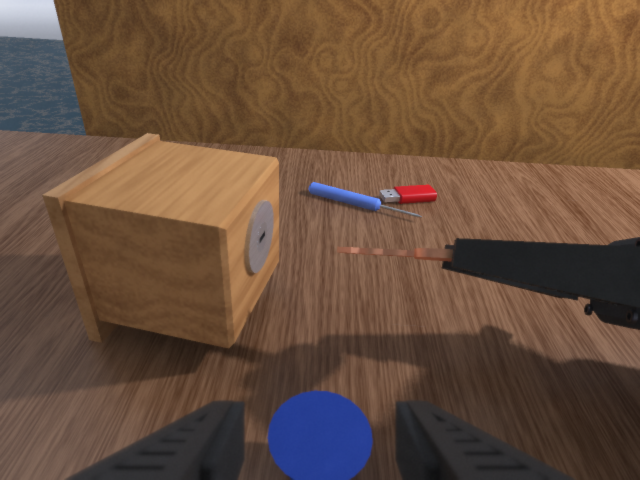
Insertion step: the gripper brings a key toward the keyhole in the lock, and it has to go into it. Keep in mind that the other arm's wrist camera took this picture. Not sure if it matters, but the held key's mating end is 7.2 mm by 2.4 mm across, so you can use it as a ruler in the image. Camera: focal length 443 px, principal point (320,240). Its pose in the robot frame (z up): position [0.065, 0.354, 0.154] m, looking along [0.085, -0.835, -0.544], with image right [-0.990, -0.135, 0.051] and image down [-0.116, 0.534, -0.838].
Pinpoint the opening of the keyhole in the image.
(262,237)
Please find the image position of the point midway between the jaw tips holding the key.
(448,254)
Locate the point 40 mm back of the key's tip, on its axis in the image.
(433,254)
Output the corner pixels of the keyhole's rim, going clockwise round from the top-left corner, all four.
(265,230), (265,235), (259,244), (259,238)
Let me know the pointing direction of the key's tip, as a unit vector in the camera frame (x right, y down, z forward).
[-0.97, -0.05, 0.23]
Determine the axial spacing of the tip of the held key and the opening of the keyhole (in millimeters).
33.5 mm
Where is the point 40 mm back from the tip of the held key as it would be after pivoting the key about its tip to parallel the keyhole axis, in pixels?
(431,265)
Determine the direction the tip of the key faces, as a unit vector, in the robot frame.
[0.99, -0.09, -0.13]
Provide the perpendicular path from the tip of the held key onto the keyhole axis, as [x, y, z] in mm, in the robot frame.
[0.1, 1.5, 0.8]
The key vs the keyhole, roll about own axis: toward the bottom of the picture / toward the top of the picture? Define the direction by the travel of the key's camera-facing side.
up
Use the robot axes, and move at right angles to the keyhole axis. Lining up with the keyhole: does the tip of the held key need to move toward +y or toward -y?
+y
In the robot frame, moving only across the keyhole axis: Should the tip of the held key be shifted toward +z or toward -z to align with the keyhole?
+z
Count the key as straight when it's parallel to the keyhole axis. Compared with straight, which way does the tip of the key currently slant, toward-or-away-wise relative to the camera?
Away from the camera
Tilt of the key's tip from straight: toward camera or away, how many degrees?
Away, 4.1°
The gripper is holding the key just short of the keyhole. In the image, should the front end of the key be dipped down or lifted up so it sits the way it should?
up
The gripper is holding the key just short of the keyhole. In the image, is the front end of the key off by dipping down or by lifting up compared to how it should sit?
down
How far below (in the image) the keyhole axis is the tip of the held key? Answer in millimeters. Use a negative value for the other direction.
-0.1
